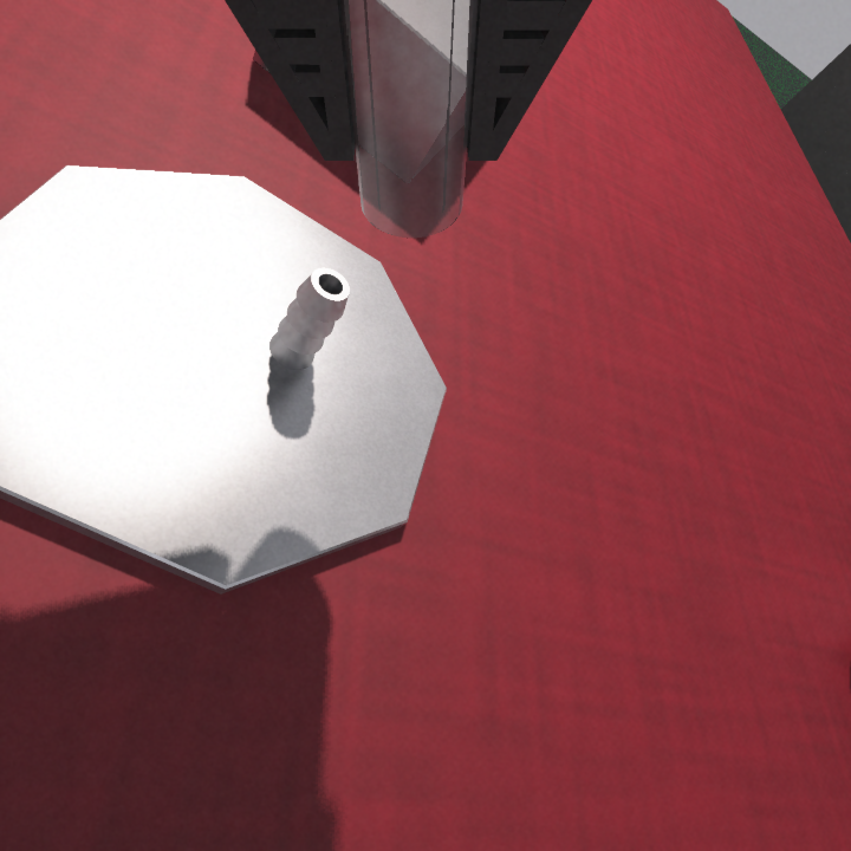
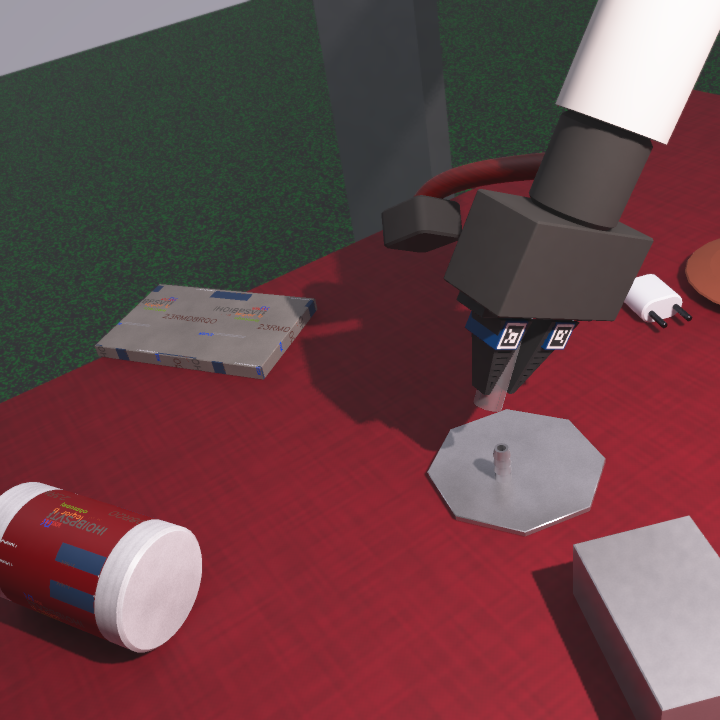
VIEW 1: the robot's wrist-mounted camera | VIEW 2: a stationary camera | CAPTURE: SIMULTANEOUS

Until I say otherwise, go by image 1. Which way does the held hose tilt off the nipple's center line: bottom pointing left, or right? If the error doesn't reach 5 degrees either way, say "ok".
right

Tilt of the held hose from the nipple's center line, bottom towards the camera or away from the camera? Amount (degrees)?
away, 13 degrees

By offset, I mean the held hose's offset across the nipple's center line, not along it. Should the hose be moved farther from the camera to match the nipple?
Yes

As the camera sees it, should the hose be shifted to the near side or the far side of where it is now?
the far side
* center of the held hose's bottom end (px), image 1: [411, 202]
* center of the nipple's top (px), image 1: [330, 284]
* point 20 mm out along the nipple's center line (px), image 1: [373, 211]
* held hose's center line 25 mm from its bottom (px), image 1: [409, 43]
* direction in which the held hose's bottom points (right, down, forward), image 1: [-0.02, 0.49, 0.87]
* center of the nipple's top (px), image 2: [501, 447]
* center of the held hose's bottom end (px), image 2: [487, 406]
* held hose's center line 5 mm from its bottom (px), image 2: [489, 398]
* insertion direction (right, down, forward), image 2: [0.15, 0.80, 0.58]
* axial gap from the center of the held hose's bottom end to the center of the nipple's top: 29.4 mm
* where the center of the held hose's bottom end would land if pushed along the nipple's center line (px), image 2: [490, 444]
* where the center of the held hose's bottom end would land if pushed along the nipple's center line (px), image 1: [341, 313]

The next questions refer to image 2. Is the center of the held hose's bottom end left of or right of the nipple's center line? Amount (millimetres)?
left, 6.3 mm

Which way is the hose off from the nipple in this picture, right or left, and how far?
Left, 6.3 mm
